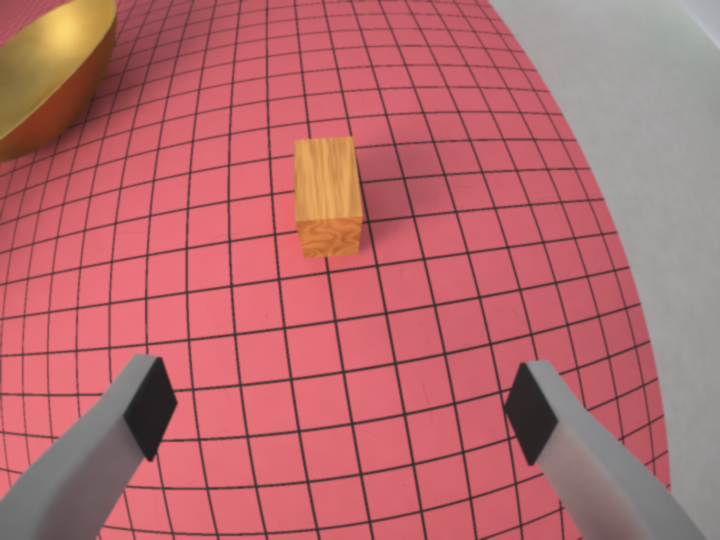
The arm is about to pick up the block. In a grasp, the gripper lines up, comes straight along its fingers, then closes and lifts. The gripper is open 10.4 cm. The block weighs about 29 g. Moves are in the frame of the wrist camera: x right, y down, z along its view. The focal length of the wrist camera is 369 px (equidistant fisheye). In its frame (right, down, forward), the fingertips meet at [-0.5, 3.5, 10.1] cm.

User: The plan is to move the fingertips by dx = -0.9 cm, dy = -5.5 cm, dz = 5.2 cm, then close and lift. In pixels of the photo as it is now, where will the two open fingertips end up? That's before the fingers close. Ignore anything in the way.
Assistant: [206, 221] and [446, 225]

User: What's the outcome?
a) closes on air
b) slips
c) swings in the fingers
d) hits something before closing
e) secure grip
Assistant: e
